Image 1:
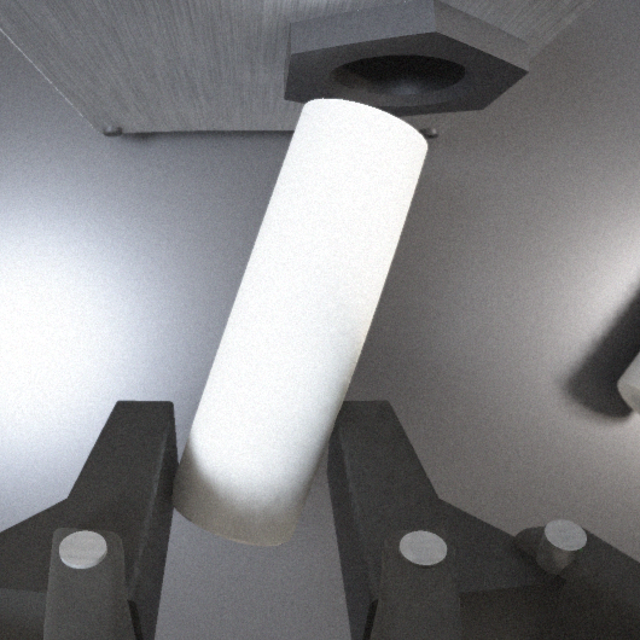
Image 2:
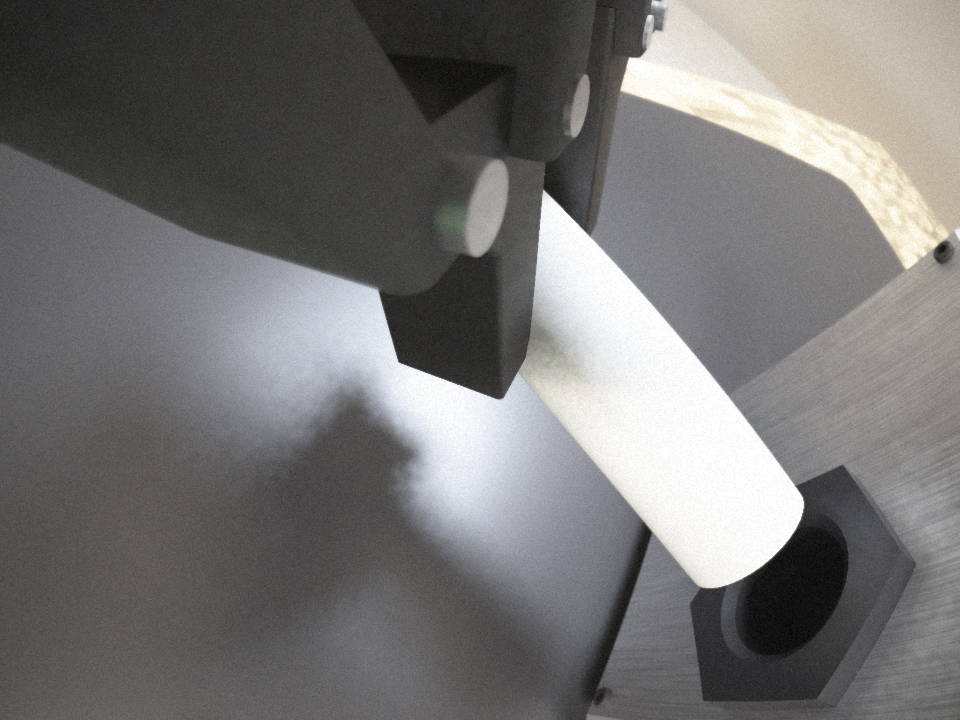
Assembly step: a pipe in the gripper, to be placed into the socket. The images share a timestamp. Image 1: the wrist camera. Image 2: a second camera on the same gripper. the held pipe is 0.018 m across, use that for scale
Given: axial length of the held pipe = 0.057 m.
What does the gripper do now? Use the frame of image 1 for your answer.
Swing the pipe's rear end 18° to the right and 5° away from the viewer, pivoting on its tip. Shift the pipe 5 mm to the right and 1 mm toward the viewer. Then guide it straight in.
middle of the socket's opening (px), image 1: [400, 83]
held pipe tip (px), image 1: [364, 129]
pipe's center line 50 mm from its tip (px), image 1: [245, 473]
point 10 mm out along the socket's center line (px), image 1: [403, 152]
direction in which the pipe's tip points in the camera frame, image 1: [0.33, -0.94, -0.04]
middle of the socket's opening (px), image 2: [780, 585]
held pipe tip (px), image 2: [746, 536]
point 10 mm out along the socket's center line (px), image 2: [732, 555]
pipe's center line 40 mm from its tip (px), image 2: [551, 301]
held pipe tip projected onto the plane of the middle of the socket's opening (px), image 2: [775, 556]
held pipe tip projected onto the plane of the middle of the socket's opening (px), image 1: [363, 86]
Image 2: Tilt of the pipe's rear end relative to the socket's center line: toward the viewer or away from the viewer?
away
